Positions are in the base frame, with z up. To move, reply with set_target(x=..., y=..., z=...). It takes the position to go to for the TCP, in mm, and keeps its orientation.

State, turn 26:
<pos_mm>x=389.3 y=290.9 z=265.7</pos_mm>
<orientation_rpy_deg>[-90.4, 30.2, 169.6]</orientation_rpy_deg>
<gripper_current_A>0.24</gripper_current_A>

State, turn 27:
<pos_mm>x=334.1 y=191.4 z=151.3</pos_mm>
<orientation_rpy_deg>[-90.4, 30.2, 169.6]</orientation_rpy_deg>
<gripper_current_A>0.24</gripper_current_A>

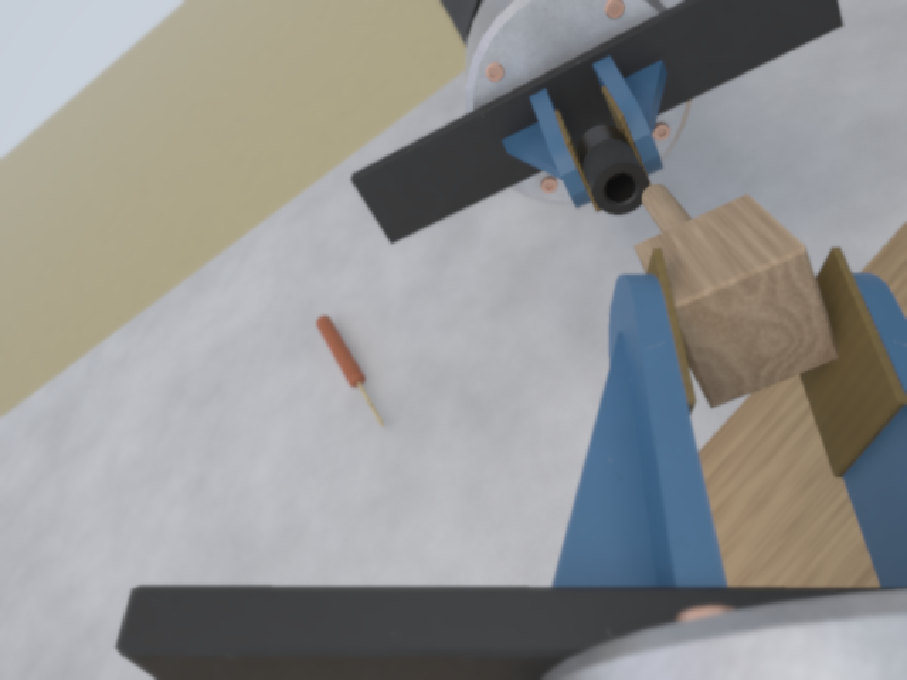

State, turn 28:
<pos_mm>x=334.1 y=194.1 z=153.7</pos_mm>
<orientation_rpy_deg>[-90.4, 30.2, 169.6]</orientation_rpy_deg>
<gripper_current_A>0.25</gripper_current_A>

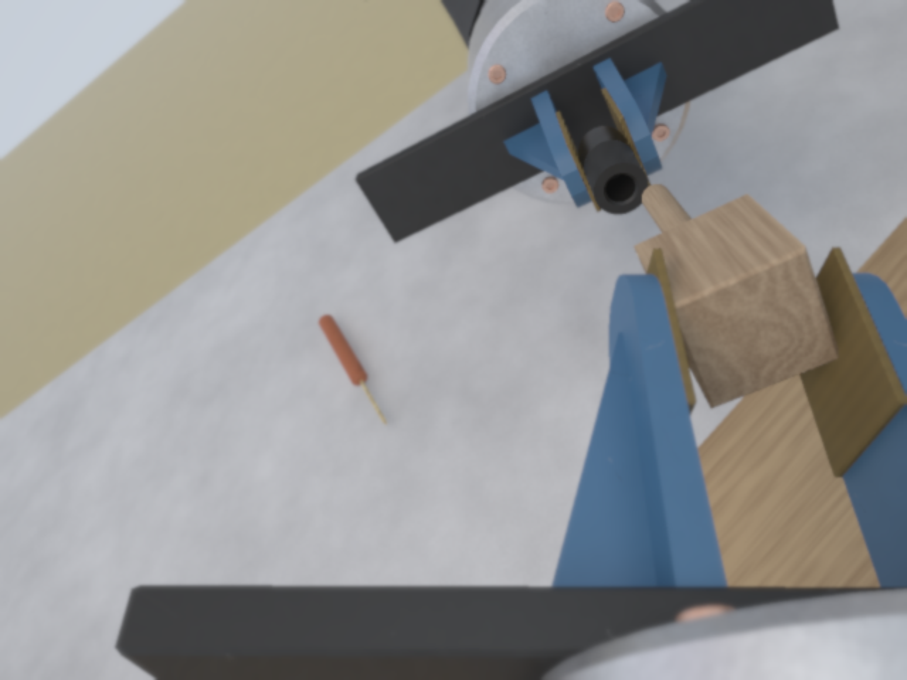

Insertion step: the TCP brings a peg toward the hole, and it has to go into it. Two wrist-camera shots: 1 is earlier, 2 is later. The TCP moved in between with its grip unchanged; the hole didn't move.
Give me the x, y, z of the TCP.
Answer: x=334.1 y=194.1 z=153.7

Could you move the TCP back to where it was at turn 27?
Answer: set_target(x=334.1, y=191.4, z=151.3)
